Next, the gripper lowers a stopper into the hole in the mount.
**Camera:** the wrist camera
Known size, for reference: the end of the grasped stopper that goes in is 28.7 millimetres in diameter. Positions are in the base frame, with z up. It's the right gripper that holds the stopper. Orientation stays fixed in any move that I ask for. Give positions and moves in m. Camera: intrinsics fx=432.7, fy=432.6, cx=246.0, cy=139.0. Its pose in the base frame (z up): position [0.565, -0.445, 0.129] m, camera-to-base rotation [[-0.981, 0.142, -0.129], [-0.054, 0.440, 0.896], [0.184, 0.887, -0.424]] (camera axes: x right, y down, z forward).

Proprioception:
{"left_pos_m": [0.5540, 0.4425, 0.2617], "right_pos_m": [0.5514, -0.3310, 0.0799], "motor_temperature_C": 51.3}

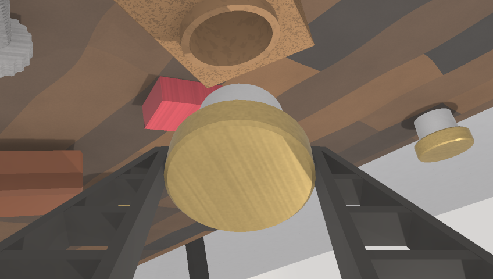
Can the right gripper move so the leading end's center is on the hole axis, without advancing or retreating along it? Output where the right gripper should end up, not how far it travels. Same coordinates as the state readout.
[0.5494, -0.3334, 0.0799]
